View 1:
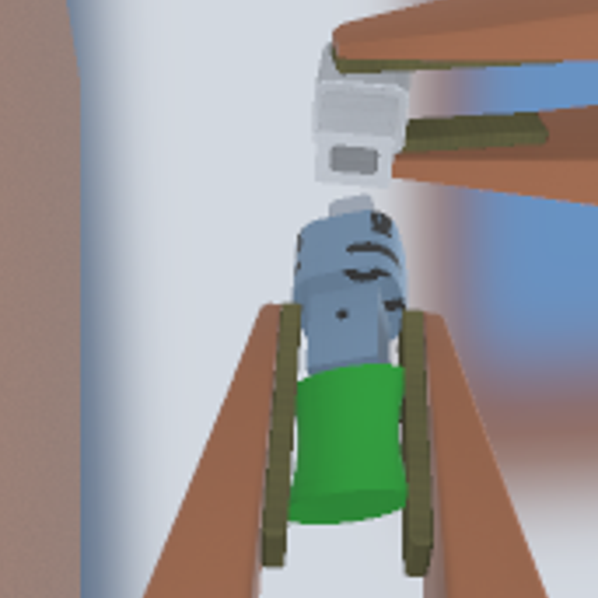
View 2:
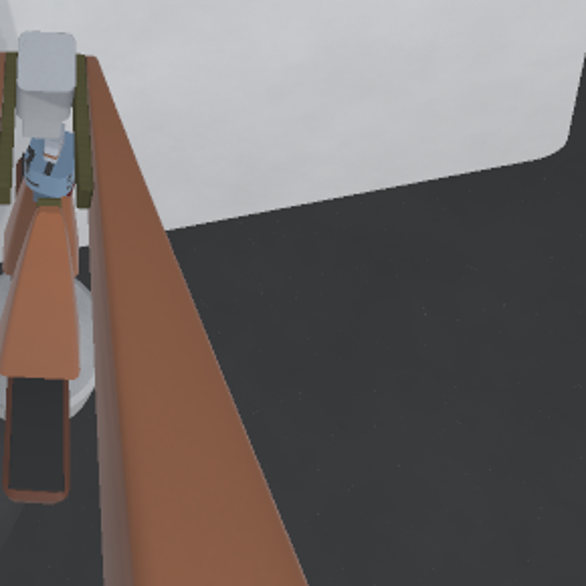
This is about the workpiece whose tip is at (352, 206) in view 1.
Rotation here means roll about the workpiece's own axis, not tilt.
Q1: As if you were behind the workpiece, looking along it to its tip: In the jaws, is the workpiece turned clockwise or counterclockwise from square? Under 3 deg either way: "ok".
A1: counterclockwise
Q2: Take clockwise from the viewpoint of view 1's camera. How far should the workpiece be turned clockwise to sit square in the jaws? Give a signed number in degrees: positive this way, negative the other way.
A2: 18
